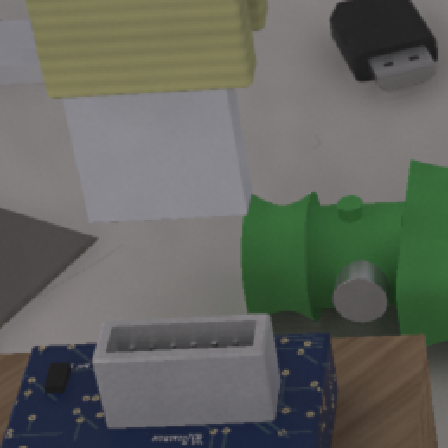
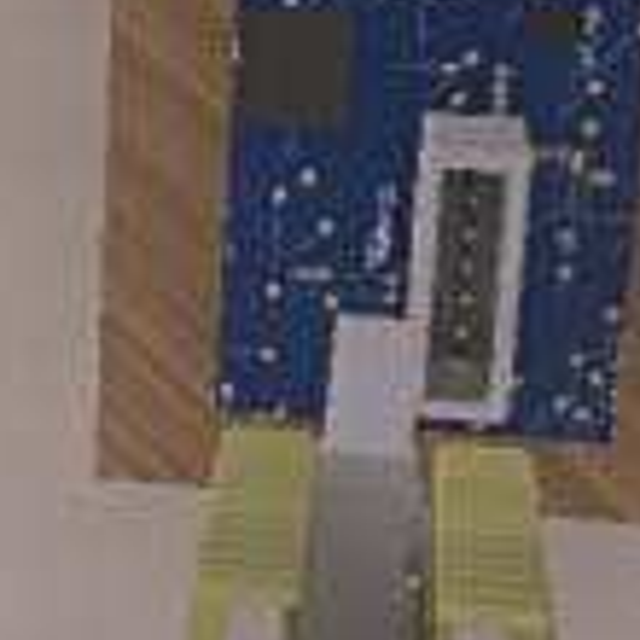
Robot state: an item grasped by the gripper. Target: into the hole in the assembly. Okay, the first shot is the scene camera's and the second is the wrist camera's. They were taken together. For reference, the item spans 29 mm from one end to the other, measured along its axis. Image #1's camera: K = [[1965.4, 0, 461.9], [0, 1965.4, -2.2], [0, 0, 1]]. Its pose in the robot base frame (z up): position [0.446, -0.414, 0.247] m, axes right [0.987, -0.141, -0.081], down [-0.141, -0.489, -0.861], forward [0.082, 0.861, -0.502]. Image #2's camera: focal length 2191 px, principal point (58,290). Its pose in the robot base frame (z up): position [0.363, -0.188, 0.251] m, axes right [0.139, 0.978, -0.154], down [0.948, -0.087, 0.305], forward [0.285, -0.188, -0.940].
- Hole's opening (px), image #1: (181,336)
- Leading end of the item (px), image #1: (171,208)
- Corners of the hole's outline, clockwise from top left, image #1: (112,326), (257,319), (252,346), (105,352)
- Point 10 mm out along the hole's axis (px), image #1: (170,281)
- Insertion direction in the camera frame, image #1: [0.08, 0.86, 0.50]
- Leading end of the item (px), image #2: (364,447)
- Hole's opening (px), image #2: (465,288)
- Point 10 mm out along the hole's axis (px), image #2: (468,325)
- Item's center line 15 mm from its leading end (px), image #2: (360,528)
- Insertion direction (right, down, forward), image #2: [0.15, -0.31, 0.94]
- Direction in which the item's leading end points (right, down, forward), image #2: [0.15, -0.31, 0.94]
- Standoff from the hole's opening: 28.2 mm
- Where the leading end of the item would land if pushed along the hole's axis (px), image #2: (372,327)
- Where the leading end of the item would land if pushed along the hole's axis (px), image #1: (203,371)
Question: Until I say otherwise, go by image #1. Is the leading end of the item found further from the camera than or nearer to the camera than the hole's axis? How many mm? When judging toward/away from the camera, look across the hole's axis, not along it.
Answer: Nearer, 8.6 mm
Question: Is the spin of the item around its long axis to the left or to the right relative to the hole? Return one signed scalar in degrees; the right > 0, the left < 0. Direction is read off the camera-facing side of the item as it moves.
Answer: 0
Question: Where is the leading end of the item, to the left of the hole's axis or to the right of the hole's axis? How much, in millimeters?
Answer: Right, 2.0 mm
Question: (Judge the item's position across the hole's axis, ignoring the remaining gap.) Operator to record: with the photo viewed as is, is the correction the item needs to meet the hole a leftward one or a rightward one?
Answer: Leftward
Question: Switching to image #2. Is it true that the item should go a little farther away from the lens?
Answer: No
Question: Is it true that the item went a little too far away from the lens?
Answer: Yes
